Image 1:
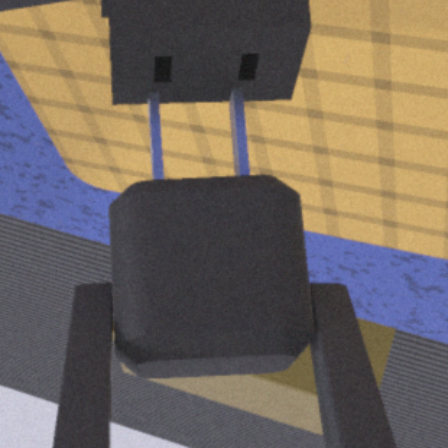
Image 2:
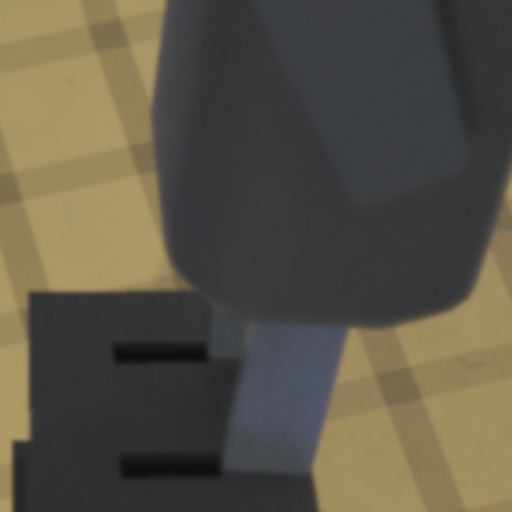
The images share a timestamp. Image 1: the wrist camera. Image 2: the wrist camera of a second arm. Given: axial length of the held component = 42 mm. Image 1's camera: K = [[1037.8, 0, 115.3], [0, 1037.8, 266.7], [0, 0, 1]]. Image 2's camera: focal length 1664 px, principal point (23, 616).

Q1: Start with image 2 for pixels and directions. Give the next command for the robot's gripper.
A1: Tilt the held component's rear end 4° left and 2° to the near side, pivoting on its tip. Move the held component 6.7 mm left. Then slide it straight in.
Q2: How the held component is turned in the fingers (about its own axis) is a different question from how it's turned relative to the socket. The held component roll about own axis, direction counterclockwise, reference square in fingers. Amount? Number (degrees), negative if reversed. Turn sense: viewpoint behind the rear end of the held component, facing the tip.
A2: 0
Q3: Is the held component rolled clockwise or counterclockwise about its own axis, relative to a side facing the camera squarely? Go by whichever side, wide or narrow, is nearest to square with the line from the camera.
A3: counterclockwise
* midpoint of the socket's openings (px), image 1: (205, 68)
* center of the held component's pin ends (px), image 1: (194, 96)
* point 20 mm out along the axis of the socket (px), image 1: (212, 190)
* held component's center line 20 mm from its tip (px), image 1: (203, 218)
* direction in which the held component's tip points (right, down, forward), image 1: [-0.05, -0.96, 0.28]
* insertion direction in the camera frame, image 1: [-0.02, -0.94, 0.35]
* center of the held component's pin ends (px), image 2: (256, 410)
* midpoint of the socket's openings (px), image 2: (165, 407)
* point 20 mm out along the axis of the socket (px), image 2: (183, 175)
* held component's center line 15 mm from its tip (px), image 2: (294, 237)
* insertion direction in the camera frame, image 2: [0.00, 0.66, 0.75]
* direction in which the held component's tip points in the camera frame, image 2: [-0.07, 0.68, 0.73]
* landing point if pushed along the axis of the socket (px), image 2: (255, 419)
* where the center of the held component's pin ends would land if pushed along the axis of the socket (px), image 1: (193, 91)
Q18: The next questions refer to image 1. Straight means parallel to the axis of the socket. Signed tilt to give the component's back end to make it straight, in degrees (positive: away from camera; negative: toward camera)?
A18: -4°
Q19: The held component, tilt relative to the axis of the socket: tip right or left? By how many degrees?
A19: 1° left
